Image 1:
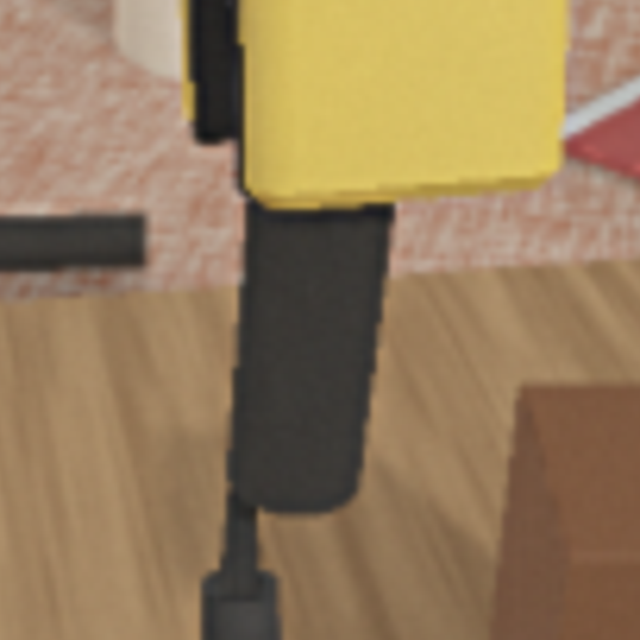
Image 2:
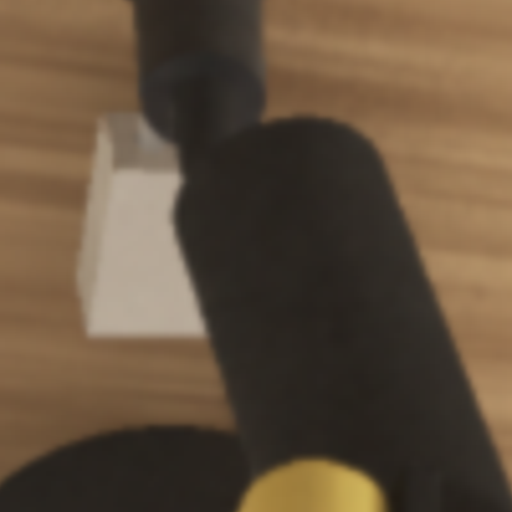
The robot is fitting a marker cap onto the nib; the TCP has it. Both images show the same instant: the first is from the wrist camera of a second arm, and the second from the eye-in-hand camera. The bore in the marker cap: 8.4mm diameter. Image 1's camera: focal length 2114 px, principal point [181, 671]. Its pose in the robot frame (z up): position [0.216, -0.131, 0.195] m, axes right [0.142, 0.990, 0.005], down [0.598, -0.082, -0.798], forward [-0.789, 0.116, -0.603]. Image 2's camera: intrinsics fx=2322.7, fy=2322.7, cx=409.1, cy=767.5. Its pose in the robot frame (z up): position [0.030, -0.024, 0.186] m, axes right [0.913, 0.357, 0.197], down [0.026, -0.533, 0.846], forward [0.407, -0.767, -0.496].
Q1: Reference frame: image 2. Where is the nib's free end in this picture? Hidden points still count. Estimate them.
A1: [209, 216]

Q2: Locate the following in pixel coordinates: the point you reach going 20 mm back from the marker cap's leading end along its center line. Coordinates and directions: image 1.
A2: [314, 263]

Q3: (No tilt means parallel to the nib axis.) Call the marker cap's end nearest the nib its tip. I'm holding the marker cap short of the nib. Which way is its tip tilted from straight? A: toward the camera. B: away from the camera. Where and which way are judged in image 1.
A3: B

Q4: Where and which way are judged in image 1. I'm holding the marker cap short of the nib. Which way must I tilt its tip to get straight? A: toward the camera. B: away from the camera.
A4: A

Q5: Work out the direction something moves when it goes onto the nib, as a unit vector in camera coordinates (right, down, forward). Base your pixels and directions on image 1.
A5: [0.01, 0.86, 0.50]

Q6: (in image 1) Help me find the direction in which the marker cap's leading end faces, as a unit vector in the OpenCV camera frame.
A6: [-0.05, 0.75, 0.66]

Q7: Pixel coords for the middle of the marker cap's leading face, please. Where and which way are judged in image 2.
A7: [278, 197]

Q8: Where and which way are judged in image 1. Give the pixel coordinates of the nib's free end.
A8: [240, 491]

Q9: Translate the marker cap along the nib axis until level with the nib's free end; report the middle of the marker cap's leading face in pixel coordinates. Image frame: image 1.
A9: [292, 500]

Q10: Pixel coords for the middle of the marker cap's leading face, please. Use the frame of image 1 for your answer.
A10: [293, 478]

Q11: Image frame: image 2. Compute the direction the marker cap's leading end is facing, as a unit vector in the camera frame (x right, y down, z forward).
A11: [-0.28, -0.83, 0.49]

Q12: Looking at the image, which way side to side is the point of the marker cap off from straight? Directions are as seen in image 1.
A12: Left

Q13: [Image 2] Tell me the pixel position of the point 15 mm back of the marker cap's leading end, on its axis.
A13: [359, 422]

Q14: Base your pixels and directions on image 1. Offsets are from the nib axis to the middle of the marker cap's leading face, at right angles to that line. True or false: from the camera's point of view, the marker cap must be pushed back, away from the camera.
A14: True

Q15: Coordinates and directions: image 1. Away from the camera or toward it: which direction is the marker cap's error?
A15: Toward the camera.

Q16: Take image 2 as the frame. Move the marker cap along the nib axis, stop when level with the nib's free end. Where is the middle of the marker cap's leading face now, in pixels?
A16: [276, 170]

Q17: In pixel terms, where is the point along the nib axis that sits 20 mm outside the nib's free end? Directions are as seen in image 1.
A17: [241, 259]

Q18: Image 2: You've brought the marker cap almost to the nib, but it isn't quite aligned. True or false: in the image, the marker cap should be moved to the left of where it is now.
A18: True

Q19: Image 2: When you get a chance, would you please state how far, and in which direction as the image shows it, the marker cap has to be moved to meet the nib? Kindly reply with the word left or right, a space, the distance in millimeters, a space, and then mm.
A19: left 3.6 mm

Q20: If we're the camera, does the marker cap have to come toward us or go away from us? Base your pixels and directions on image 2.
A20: away from us

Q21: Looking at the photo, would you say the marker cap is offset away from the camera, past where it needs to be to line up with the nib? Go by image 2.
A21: No
